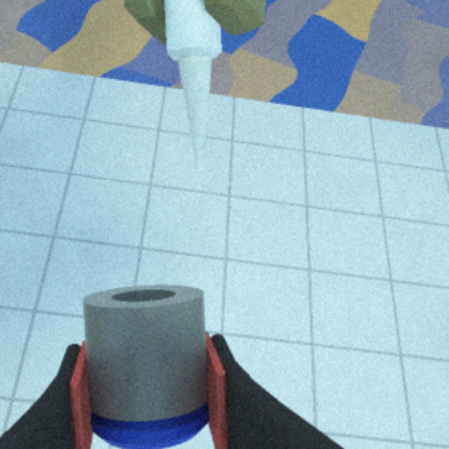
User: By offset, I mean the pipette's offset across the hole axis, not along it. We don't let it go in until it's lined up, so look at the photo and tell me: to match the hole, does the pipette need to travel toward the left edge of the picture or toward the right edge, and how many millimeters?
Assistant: Toward the left edge, 10.9 mm
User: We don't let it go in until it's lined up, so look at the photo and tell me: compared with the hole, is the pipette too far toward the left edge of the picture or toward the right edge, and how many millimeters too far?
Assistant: Toward the right edge, 10.9 mm
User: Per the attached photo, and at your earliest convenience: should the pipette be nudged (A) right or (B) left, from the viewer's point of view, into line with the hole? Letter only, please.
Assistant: B
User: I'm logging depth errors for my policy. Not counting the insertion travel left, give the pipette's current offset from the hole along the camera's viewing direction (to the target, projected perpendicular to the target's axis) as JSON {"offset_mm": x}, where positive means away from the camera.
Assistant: {"offset_mm": -5.1}
